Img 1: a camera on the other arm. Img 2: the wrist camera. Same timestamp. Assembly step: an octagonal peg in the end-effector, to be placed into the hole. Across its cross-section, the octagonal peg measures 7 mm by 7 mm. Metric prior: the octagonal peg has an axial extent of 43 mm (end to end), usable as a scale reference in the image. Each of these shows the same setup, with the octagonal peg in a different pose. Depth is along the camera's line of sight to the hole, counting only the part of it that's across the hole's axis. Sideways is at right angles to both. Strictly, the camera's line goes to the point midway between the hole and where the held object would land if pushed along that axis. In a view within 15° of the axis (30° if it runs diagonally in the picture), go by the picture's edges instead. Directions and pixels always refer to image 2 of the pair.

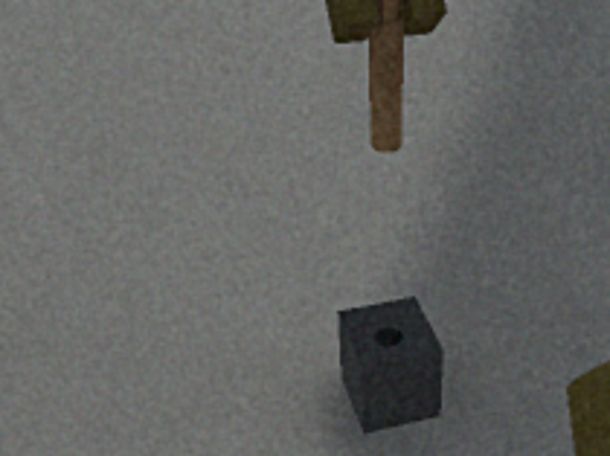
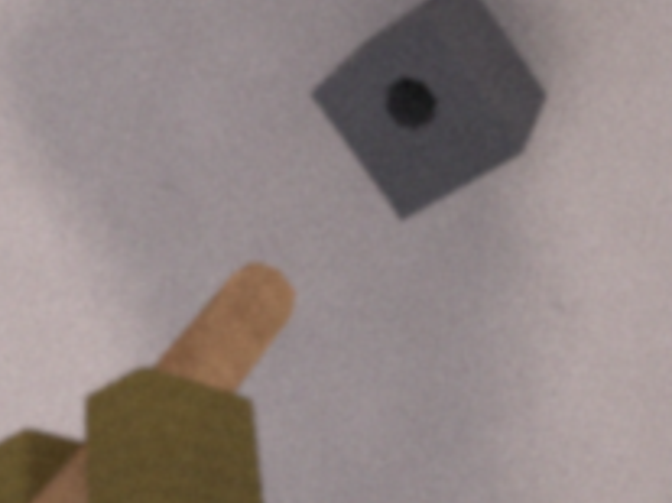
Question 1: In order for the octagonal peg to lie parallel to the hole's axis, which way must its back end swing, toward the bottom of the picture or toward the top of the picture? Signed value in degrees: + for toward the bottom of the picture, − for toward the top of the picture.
0
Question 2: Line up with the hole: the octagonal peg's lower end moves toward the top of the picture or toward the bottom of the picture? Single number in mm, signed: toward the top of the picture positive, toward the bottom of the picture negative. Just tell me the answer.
0.0
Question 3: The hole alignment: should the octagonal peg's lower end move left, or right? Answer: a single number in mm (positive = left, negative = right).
0.0
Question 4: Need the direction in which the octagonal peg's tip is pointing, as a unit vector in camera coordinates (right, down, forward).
[0.48, -0.46, 0.75]

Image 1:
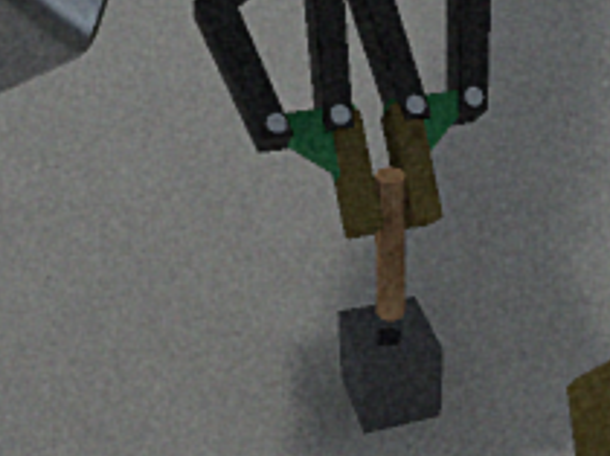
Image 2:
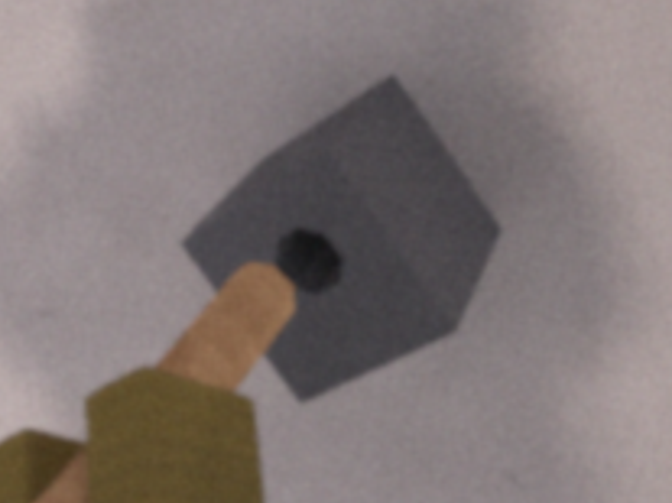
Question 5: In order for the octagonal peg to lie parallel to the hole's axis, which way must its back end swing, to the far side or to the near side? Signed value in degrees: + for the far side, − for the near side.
0
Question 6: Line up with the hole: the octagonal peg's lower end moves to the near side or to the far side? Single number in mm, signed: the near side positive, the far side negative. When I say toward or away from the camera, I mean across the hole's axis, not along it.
-0.4
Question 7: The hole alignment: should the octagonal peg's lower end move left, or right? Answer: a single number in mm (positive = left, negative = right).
-1.8
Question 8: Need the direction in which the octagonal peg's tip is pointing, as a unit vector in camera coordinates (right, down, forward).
[0.48, -0.46, 0.75]
